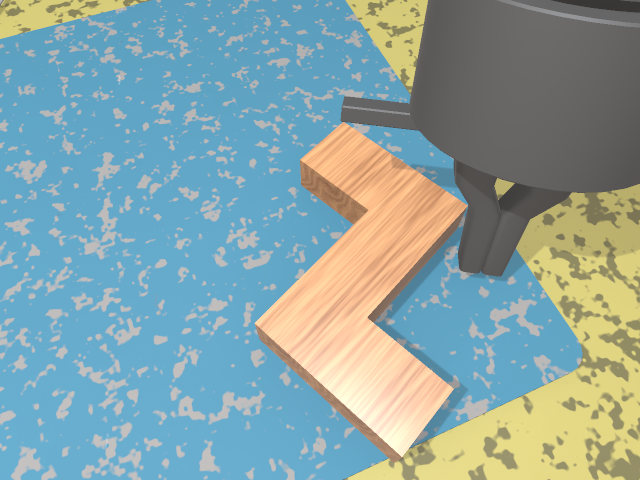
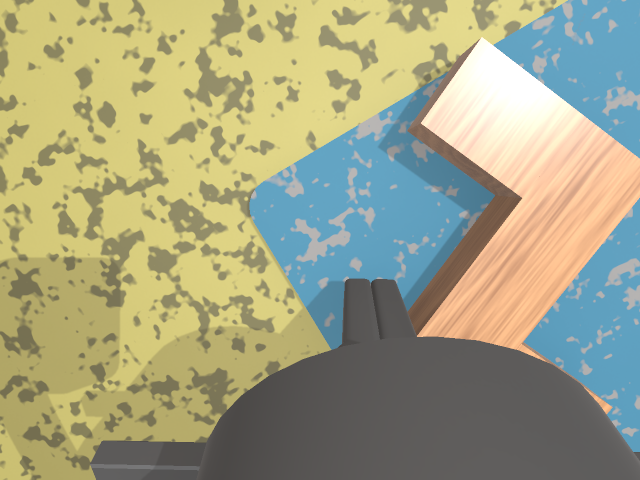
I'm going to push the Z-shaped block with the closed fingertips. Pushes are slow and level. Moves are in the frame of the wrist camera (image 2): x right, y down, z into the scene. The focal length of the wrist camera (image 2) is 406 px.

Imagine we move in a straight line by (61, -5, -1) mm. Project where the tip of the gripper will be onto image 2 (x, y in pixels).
(548, 280)

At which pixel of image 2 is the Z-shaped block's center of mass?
(507, 266)

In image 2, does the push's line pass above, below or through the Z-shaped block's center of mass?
Below it

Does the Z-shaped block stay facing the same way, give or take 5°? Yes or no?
No
